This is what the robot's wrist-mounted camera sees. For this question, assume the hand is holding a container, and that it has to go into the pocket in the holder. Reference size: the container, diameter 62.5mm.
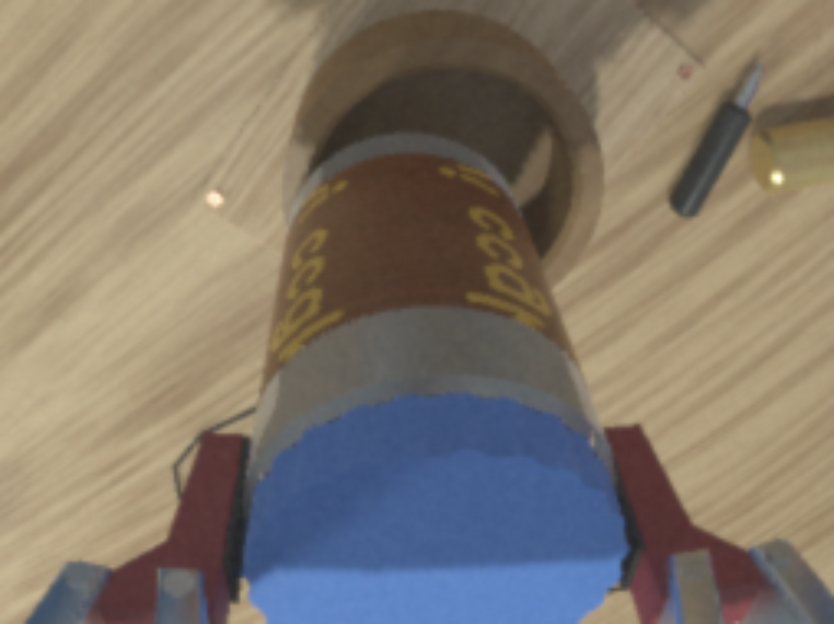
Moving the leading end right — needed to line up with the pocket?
yes

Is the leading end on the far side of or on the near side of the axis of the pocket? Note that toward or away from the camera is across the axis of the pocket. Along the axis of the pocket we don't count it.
far side

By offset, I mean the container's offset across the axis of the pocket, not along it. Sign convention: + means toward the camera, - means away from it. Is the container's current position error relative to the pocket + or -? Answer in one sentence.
The error is -.

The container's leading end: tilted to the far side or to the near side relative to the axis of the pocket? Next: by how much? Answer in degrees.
0°

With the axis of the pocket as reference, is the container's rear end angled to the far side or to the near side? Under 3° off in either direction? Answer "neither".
neither

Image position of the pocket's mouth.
(446, 198)

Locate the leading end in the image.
(404, 239)

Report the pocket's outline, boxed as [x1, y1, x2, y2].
[313, 71, 574, 309]

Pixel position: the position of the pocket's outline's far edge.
(460, 307)

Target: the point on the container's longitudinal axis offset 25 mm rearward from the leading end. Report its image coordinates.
(409, 290)

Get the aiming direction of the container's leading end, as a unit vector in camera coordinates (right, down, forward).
[0.00, -0.38, 0.93]

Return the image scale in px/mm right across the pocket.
3.8

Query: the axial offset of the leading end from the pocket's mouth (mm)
2.2

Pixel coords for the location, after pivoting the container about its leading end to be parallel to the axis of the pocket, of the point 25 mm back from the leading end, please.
(409, 290)

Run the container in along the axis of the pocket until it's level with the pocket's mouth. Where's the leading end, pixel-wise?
(404, 235)
